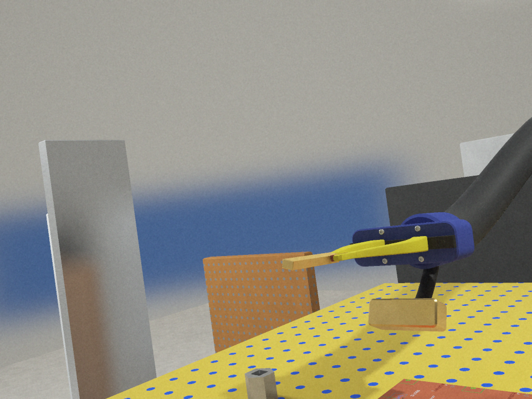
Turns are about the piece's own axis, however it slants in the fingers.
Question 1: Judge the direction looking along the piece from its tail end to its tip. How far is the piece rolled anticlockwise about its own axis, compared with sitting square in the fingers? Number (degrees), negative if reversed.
14
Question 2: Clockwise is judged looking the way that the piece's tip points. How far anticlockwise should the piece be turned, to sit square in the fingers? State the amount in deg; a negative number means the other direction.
-14
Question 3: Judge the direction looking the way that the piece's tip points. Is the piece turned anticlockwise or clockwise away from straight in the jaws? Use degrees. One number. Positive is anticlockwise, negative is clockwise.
14
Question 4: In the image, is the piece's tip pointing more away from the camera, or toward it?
Toward
